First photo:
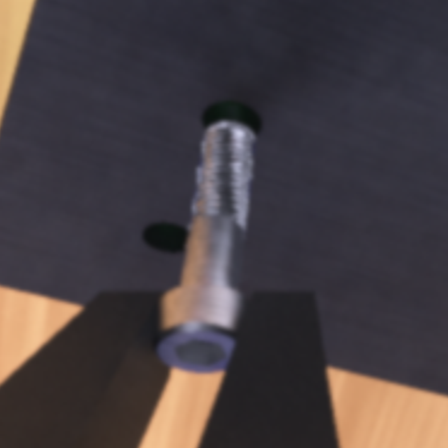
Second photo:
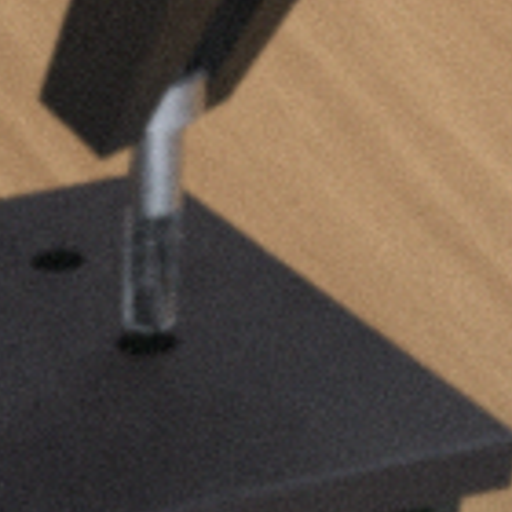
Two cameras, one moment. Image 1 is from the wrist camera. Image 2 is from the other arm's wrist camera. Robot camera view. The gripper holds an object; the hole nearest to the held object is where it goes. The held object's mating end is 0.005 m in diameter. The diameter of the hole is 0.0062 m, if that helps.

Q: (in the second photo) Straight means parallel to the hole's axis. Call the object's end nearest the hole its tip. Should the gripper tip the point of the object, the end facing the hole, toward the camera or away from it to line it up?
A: Toward the camera
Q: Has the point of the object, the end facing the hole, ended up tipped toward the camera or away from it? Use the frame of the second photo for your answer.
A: Away from it
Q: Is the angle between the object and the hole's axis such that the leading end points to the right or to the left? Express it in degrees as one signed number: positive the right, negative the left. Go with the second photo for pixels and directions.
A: 1.5
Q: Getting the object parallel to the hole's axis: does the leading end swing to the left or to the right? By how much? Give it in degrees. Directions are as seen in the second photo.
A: 1.5° left
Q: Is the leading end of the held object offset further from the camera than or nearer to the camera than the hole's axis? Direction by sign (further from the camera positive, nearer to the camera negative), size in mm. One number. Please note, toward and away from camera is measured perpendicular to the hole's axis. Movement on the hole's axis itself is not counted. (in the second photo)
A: -0.2
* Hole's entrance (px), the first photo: (232, 122)
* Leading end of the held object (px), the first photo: (230, 137)
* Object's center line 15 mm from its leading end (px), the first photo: (213, 263)
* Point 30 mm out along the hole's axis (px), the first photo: (175, 400)
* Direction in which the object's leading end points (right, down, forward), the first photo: [-0.05, -0.70, 0.71]
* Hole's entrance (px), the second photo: (147, 342)
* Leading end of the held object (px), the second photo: (149, 321)
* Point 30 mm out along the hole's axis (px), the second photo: (171, 15)
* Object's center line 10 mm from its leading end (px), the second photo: (153, 220)
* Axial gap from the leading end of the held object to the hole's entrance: 2.3 mm
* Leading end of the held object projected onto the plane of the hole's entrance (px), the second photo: (147, 343)
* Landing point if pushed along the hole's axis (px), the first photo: (233, 120)
